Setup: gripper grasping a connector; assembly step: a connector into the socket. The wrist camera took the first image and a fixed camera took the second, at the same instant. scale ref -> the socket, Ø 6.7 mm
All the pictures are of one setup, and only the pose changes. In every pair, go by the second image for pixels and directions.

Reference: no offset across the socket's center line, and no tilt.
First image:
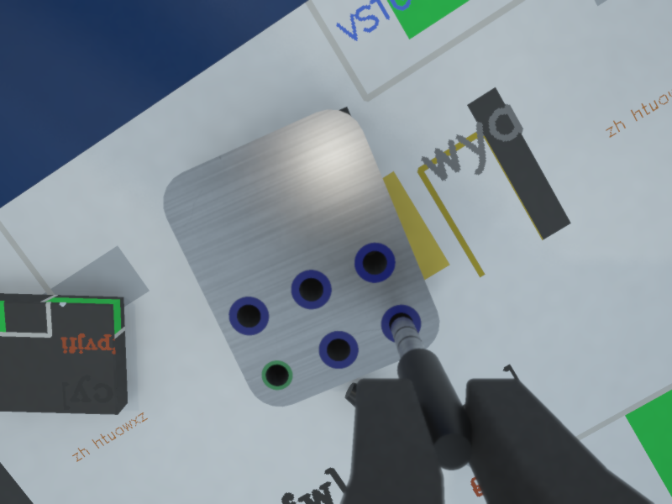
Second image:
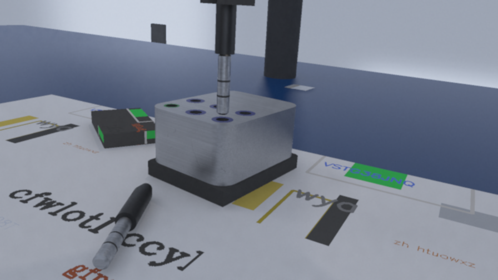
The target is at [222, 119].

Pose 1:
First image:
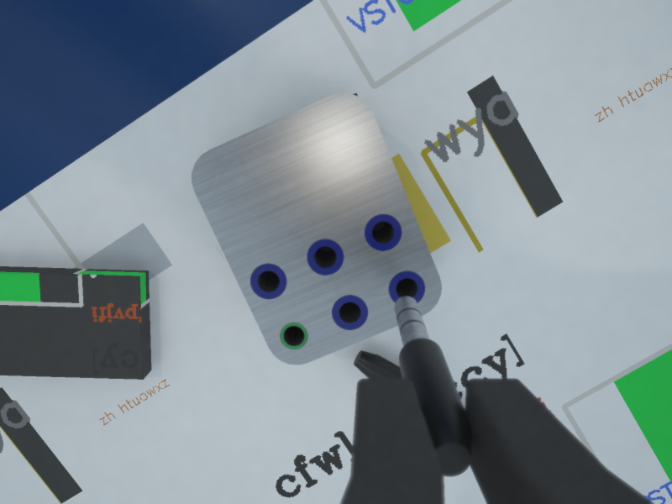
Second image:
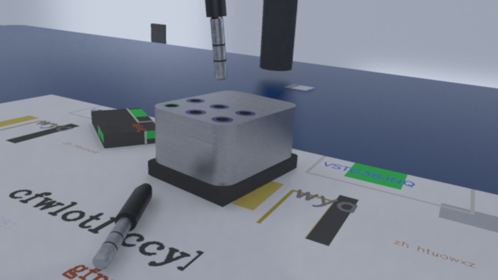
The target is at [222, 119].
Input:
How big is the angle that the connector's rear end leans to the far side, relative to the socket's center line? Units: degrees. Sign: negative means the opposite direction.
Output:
-2
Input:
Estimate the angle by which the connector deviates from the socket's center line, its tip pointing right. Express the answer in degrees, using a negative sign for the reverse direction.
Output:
6
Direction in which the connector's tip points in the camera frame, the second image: [0.05, 0.93, 0.36]

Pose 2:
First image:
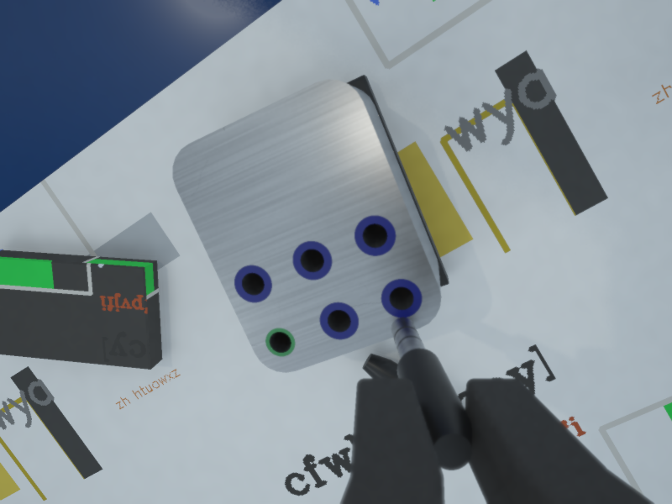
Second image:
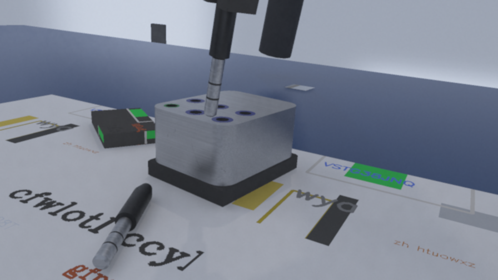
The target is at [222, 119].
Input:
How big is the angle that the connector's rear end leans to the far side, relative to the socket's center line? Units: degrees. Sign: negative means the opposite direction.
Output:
-7
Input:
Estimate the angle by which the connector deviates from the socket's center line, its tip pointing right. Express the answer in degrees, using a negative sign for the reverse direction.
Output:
-7
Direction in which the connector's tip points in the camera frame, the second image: [-0.18, 0.89, 0.42]

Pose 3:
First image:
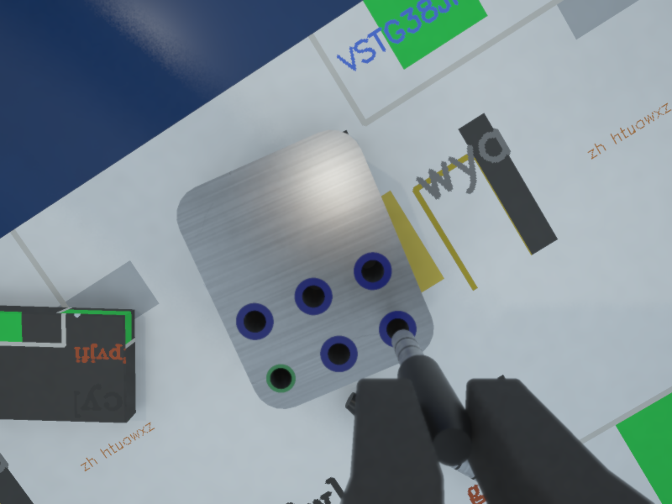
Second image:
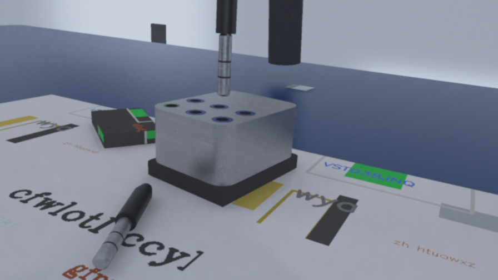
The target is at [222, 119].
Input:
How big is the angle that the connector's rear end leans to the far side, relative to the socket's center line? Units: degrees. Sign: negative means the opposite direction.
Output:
0
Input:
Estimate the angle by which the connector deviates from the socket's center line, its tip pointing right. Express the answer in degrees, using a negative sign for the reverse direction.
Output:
0
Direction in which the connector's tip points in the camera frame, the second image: [-0.06, 0.95, 0.31]

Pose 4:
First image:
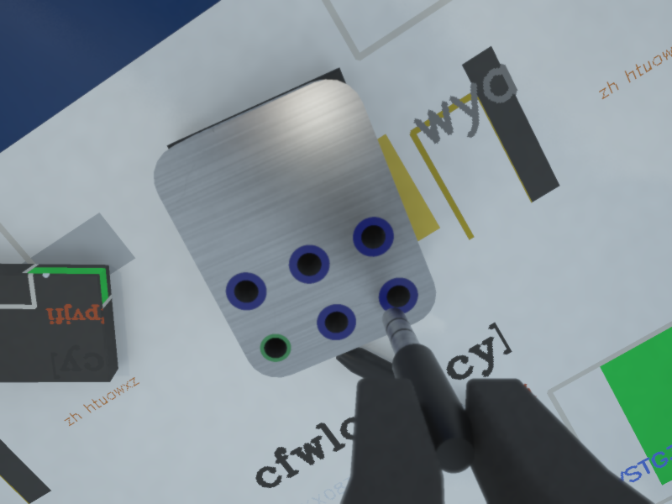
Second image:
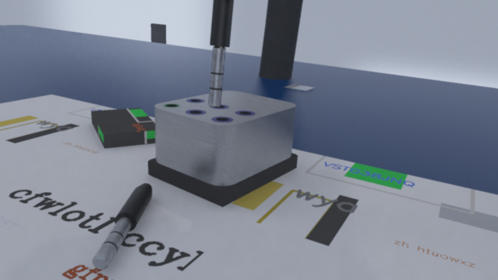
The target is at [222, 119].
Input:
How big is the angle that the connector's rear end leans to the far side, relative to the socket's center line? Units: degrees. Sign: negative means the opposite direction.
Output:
3
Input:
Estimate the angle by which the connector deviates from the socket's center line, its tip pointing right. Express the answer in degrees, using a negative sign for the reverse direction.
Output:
-3
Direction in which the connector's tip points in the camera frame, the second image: [-0.11, 0.96, 0.27]
